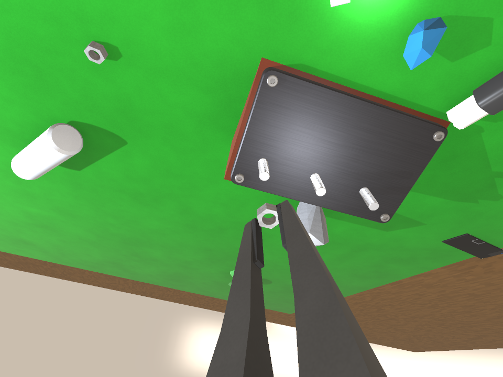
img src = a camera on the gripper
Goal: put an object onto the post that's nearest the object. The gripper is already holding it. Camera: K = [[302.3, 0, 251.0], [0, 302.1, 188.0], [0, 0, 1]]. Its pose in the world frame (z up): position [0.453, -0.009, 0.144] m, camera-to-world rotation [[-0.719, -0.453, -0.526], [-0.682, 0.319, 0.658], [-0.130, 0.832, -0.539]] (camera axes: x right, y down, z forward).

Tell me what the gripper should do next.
It's lined up and straight, so push it straight on.
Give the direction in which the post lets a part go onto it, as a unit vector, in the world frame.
[-0.22, 0.42, -0.88]
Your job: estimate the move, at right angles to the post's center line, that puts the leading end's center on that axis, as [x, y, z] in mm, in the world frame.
[-0.1, 0.0, 0.0]
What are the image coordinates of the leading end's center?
(268,212)
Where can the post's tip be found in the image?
(264,176)
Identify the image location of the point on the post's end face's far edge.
(265,181)
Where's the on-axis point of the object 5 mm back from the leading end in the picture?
(269,219)
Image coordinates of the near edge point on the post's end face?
(264,171)
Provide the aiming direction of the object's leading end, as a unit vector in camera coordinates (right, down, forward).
[-0.01, -0.51, 0.86]
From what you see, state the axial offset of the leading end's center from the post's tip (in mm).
34.6 mm
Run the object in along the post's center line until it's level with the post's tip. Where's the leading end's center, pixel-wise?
(264,176)
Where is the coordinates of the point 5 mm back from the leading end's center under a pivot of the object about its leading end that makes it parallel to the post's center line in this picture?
(269,219)
